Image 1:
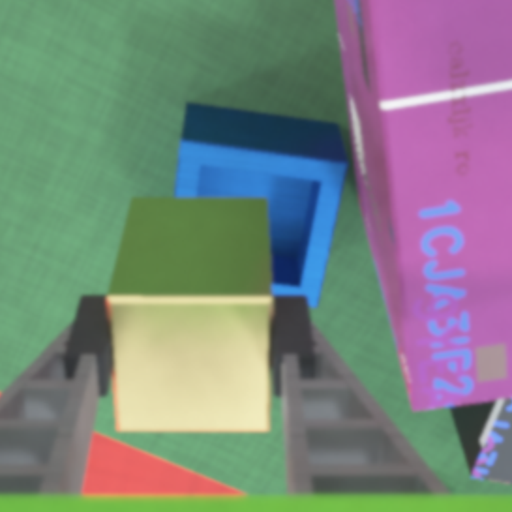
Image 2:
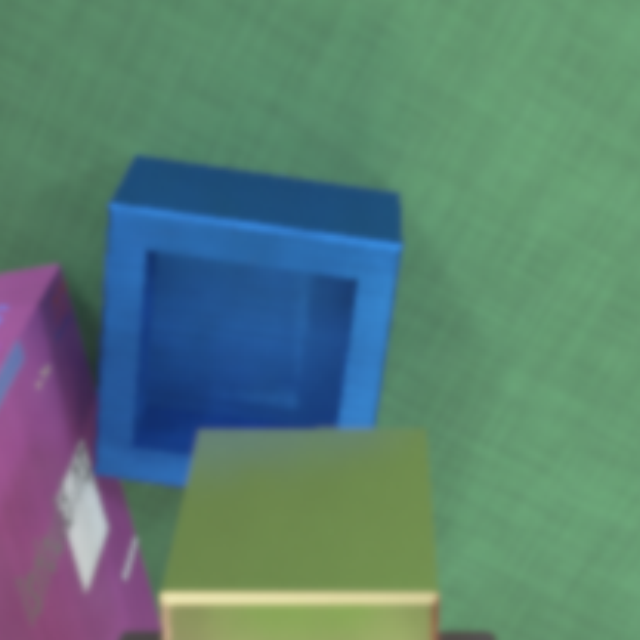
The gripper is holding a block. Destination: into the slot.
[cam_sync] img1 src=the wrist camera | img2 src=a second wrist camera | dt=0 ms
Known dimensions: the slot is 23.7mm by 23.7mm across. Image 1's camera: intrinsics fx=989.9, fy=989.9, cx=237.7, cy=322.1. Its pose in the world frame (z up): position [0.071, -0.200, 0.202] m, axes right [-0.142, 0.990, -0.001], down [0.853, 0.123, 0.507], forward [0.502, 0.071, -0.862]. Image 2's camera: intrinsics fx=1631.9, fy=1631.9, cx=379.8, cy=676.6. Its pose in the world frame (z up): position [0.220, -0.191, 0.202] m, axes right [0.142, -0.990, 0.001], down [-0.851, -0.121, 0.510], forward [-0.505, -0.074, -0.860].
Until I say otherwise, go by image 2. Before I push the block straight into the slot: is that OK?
No. Turn the block 8° clockwise, as seen from its tail end. Shift the block 10.2 mm left and 6.0 mm towards the camera. Then slide it straight in.
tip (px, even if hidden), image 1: (200,256)
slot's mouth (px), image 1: (252,228)
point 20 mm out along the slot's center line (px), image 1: (253,275)
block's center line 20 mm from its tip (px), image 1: (196,313)
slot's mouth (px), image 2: (242,365)
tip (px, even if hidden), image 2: (315,529)
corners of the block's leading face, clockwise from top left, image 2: (205,432), (420,431), (417,619), (216,620)
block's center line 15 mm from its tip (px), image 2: (310,598)
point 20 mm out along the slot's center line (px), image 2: (228,432)
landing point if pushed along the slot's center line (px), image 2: (323,427)
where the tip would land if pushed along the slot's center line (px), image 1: (205,193)

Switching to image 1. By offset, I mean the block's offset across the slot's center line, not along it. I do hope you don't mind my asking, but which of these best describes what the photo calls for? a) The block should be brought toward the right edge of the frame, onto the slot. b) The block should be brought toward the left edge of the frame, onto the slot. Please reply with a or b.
a
